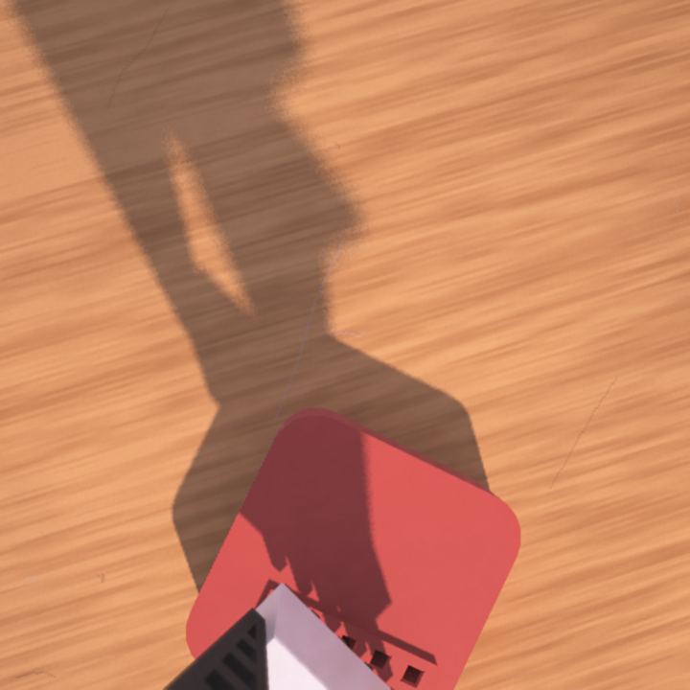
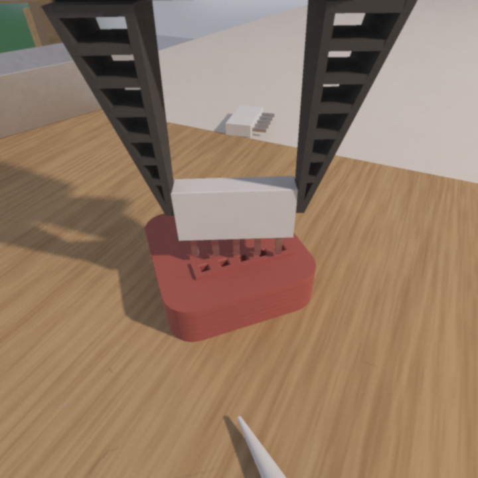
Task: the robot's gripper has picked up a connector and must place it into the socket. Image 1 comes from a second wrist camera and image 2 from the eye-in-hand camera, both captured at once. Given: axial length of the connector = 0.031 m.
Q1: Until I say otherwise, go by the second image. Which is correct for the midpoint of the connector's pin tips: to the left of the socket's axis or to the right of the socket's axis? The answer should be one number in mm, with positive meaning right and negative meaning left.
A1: -2.6

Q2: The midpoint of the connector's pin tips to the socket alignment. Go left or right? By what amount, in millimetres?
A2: Right, 2.6 mm

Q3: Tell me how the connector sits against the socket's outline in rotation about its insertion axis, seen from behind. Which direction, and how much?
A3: Clockwise, 19.1 degrees

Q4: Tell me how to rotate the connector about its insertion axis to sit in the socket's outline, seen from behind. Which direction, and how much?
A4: Counterclockwise, 19.1 degrees

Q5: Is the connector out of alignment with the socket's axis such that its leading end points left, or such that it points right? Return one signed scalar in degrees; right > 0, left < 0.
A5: +0.5

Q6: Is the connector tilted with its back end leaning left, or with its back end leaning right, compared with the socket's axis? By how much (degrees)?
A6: Left, 0.5°

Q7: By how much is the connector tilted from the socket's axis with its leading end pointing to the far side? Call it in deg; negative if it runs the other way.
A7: +0.2

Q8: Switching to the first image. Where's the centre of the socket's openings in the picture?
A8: [346, 645]

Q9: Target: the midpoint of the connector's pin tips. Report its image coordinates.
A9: [338, 643]

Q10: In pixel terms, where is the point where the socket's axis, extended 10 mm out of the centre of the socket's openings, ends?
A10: [349, 672]

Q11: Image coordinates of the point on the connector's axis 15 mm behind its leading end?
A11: [341, 685]

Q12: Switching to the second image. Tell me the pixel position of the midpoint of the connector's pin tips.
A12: [236, 253]

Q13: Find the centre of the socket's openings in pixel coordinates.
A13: [243, 257]

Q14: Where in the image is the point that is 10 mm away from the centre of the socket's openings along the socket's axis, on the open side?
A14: [243, 237]

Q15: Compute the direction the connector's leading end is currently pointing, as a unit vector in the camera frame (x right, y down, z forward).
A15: [0.02, 0.77, 0.64]

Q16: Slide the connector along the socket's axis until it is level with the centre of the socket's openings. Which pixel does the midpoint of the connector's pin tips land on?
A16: [236, 257]

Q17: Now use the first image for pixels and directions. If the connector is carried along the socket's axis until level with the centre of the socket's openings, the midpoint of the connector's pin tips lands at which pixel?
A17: [338, 637]
